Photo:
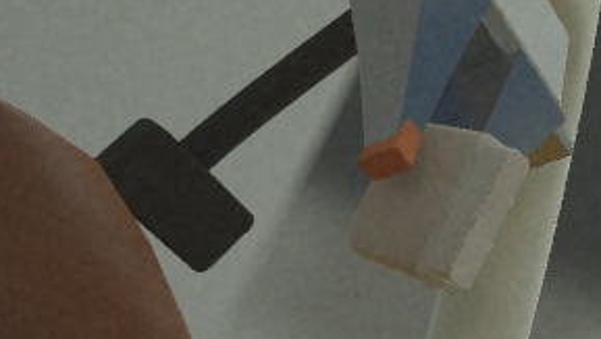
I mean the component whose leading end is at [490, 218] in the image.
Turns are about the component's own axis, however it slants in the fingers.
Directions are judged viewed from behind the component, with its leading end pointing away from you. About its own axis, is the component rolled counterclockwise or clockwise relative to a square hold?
Clockwise
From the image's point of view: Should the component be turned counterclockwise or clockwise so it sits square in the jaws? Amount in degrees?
16° clockwise
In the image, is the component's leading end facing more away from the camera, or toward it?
Toward
